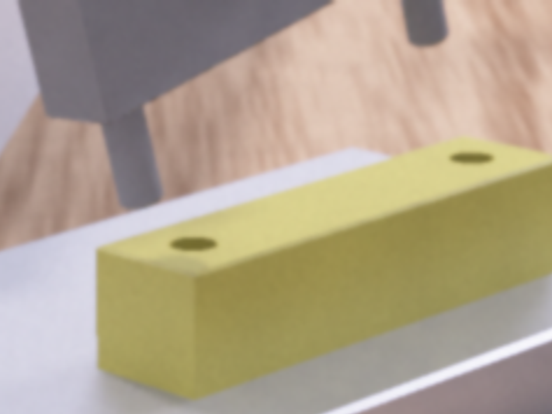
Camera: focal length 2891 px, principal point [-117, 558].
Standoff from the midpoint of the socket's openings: 0.0099 m
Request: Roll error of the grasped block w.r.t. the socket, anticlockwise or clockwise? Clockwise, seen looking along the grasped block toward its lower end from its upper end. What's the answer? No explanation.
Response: Clockwise
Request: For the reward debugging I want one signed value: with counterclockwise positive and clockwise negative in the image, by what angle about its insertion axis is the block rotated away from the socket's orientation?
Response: -2°
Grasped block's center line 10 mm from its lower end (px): [273, 36]
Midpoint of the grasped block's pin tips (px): [291, 120]
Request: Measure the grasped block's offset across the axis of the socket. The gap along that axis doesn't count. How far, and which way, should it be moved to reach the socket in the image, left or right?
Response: 5.5 mm right
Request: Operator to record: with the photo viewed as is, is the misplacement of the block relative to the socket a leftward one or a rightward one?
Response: Leftward
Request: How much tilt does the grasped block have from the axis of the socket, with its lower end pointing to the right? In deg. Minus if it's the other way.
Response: +12
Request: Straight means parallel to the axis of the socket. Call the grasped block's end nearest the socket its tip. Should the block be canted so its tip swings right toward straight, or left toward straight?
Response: Left
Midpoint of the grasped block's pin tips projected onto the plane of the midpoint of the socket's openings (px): [290, 204]
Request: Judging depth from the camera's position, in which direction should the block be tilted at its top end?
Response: Away from the camera's position
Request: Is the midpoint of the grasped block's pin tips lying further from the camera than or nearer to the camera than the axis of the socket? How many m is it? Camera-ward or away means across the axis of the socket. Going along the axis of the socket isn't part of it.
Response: 0.0020 m nearer
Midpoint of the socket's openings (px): [338, 199]
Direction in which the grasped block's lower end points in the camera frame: [0.26, 0.87, 0.43]
